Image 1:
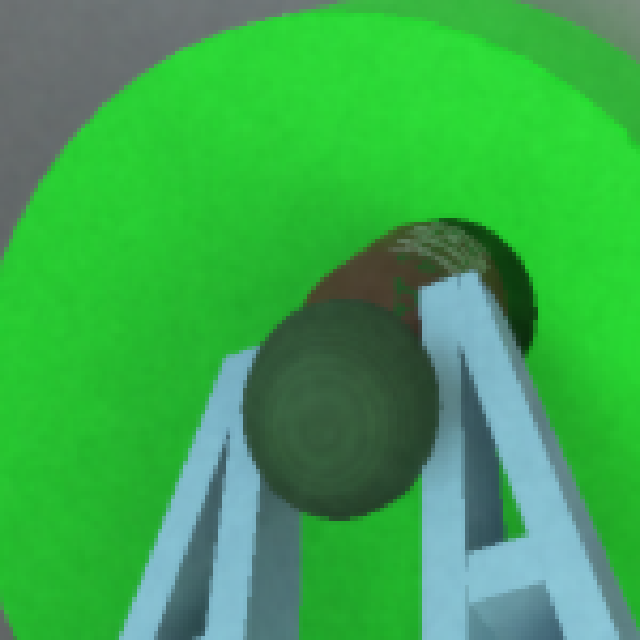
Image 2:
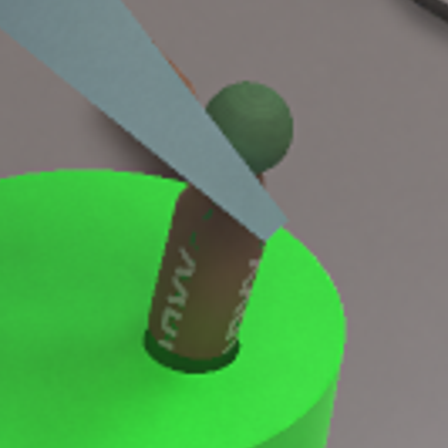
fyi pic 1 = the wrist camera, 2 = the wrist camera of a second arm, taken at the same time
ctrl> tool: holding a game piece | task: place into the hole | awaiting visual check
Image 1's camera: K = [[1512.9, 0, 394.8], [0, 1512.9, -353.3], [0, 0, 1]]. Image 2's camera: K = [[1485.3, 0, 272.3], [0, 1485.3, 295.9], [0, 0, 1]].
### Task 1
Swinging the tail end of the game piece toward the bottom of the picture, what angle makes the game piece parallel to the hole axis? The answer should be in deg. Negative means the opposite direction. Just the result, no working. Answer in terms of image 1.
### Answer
5.7
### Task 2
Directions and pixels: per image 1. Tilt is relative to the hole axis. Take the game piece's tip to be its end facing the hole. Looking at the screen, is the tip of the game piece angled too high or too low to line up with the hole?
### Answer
Too low
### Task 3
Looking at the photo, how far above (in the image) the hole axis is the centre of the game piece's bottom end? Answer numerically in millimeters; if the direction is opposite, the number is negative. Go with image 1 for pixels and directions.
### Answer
0.1
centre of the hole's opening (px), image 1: (454, 305)
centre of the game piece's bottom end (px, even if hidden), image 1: (428, 305)
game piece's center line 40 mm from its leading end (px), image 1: (321, 428)
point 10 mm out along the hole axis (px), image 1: (420, 341)
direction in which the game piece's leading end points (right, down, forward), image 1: [0.16, 0.25, 0.95]
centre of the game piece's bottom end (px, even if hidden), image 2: (192, 327)
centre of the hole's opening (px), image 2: (191, 342)
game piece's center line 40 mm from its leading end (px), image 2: (257, 93)
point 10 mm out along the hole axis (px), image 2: (198, 283)
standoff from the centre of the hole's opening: 1.1 mm
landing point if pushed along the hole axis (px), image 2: (191, 333)
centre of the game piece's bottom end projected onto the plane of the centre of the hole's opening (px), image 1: (431, 302)
